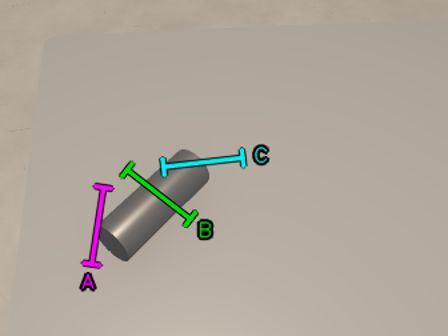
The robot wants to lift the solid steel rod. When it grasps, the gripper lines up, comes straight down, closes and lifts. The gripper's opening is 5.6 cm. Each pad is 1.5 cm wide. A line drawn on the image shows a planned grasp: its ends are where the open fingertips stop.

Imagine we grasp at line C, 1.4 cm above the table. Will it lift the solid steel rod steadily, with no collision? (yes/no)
no
